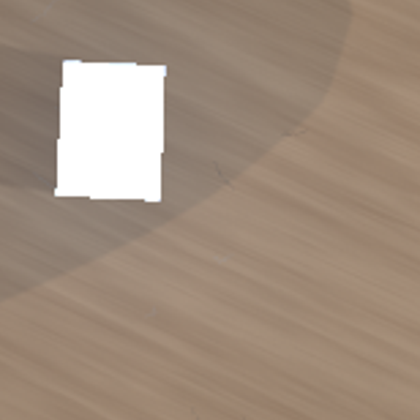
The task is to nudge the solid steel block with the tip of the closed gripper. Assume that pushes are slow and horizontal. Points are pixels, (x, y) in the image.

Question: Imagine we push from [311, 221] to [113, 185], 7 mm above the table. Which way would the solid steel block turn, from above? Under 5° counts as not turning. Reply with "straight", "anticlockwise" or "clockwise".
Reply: clockwise
